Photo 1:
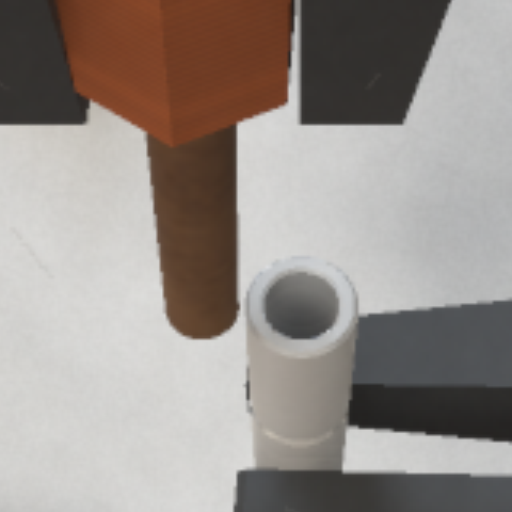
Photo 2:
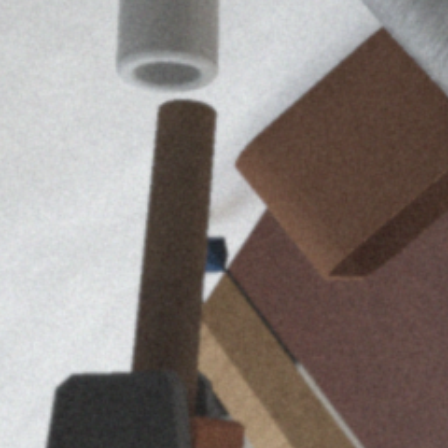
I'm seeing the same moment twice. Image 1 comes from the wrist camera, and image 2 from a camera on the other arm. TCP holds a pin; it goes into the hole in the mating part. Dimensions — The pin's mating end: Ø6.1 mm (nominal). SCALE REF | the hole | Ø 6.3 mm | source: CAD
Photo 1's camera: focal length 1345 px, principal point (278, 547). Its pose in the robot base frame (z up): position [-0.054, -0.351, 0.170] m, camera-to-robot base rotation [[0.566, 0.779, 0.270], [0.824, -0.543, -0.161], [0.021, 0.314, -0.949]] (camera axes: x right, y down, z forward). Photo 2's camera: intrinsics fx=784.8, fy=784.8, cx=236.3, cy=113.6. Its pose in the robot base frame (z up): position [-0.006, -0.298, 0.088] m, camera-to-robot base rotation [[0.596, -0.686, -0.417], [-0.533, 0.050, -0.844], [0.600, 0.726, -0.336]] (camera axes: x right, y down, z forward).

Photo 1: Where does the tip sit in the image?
(202, 309)
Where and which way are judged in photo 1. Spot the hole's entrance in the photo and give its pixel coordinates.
(301, 303)
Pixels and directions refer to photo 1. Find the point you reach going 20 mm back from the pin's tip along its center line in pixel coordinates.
(192, 152)
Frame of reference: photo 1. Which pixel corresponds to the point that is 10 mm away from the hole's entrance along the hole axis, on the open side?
(303, 239)
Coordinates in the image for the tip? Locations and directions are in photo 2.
(187, 108)
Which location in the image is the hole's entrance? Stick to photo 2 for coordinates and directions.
(167, 76)
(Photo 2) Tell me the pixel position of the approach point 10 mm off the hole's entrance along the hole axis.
(164, 180)
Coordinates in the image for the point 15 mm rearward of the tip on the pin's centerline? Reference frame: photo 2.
(174, 254)
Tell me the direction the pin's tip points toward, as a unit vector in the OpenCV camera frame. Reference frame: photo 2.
[0.06, -0.94, 0.34]
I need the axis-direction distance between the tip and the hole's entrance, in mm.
0
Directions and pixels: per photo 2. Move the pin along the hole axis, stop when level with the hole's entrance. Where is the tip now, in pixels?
(187, 105)
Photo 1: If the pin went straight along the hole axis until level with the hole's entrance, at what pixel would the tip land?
(202, 311)
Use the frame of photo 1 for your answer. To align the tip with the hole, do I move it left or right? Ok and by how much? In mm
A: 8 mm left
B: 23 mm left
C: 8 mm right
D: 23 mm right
C
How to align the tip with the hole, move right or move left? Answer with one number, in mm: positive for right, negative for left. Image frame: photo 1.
8
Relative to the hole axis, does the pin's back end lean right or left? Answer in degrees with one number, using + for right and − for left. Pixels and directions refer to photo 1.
2
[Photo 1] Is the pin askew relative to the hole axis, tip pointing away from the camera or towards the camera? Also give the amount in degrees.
4° towards
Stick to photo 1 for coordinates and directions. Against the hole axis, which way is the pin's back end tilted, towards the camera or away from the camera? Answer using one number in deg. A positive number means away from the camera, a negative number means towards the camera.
4
